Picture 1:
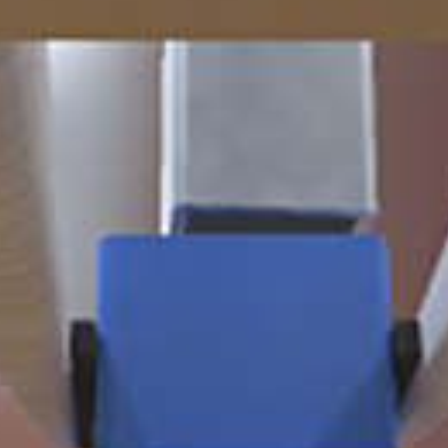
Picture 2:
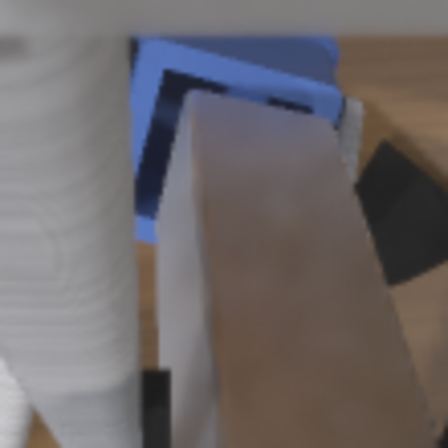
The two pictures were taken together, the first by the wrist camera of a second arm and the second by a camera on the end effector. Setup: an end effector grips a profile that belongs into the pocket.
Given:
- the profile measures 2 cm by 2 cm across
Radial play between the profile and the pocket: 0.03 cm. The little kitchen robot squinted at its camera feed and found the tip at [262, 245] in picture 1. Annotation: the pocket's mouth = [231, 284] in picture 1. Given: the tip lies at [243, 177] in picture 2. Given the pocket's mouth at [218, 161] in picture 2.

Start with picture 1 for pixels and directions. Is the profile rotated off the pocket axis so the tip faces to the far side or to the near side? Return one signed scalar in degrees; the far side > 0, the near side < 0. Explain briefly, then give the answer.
Tip at [262, 245]
20 mm back along its center line: [261, 71]
If it were straight, that would be at [257, 70]
The difference has a component of 0.8 px to the far side
At about 4.61 px/mm, that's 0.8 / 4.61 = 0.2 mm
Its rear end leans asin(0.2 / 20) = 1° that way, so its tip points to the near side
Answer: -1

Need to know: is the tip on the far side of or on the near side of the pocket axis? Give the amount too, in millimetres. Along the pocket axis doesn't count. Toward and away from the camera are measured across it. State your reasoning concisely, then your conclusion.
Picture 1: tip at [262, 245], pocket at [231, 284]
Picture 2: tip at [243, 177], pocket at [218, 161]
Let g be the gap along the axis, d the offset away from picture 1's camera, and s the offset to the right in picture 1
s ≈ 3.2 mm
In picture 1 it looks 3.9 mm out along the axis: 0.94 g - 0.34 d = 3.9
In picture 2 it looks 2.2 mm out along the axis: 0.32 g - 0.86 d + 0.39 s = 2.2
Solving: g = 4.3 mm, d = 0.5 mm
Answer: Far side, 0.5 mm

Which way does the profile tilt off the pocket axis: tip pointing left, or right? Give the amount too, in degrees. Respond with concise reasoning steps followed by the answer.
Tip at [262, 245]
20 mm back along its center line: [261, 71]
If it were straight, that would be at [257, 70]
The difference has a component of 4.0 px right
At about 9.37 px/mm, that's 4.0 / 9.37 = 0.4 mm
Its rear end leans asin(0.4 / 20) = 1° that way, so its tip points left
Answer: Left, 1 degree

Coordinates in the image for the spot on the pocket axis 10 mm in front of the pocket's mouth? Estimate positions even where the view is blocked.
[230, 193]

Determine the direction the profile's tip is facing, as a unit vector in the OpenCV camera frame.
[-0.02, 0.97, -0.25]

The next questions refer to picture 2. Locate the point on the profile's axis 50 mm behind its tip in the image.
[269, 338]

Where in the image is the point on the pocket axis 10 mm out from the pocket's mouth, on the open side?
[220, 187]

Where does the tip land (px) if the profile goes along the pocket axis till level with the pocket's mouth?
[242, 166]

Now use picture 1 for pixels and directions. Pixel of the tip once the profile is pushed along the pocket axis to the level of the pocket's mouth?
[263, 284]
